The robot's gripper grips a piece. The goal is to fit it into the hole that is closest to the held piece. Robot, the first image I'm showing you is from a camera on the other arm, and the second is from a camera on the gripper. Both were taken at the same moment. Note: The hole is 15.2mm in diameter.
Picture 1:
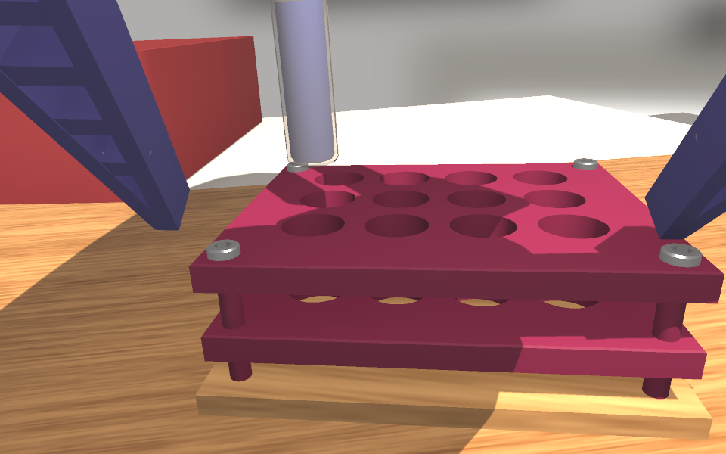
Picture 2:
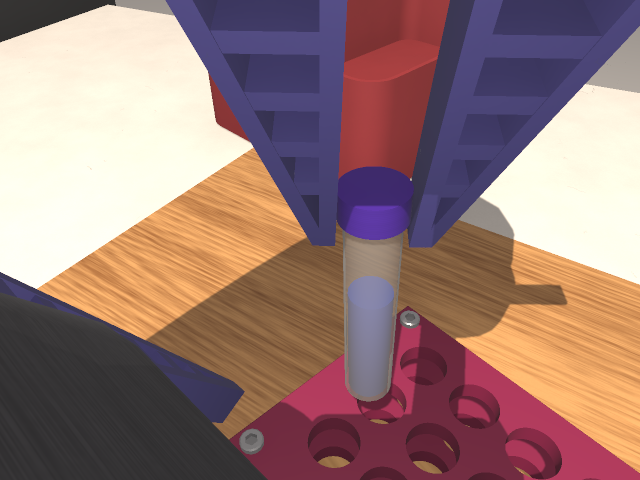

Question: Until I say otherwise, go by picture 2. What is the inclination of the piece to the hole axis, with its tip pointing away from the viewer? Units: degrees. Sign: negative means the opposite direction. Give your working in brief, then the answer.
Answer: Tip at (367, 383)
50 mm back along its center line: (372, 255)
If it were straight, that would be at (378, 254)
The difference has a component of 1.9 px toward the viewer
At about 2.92 px/mm, that's 1.9 / 2.92 = 0.7 mm
Its top leans asin(0.7 / 50) = 1° that way, so its tip points away from the viewer
Final answer: 1
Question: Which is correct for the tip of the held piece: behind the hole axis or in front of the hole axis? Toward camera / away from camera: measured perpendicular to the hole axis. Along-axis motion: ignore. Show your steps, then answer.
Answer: Picture 2: tip at (367, 383), hole at (381, 401)
Picture 1: tip at (313, 161), hole at (327, 198)
Let g be the gap along the axis, d the offset away from picture 2's camera, and s the offset to the right in picture 2
s ≈ -4.6 mm
In picture 2 it looks 4.3 mm out along the axis: 0.54 g + 0.84 d + 0.02 s = 4.3
In picture 1 it looks 9.8 mm out along the axis: 0.95 g + 0.27 d + 0.14 s = 9.8
Solving: g = 11.6 mm, d = -2.2 mm
Final answer: In front
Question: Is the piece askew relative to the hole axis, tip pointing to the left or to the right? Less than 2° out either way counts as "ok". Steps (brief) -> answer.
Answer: Tip at (367, 383)
50 mm back along its center line: (372, 255)
If it were straight, that would be at (378, 254)
The difference has a component of 5.9 px to the left
At about 4.43 px/mm, that's 5.9 / 4.43 = 1.3 mm
Its top leans asin(1.3 / 50) = 1° that way, so its tip points to the right
Final answer: ok
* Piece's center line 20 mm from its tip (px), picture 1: (306, 81)
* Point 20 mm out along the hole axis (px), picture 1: (322, 125)
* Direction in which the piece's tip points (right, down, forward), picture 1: [0.05, 0.92, 0.38]
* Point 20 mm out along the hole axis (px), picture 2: (386, 361)
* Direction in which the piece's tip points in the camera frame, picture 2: [0.04, 0.76, 0.65]
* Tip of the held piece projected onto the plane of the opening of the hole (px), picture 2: (365, 405)
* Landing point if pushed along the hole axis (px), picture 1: (316, 204)
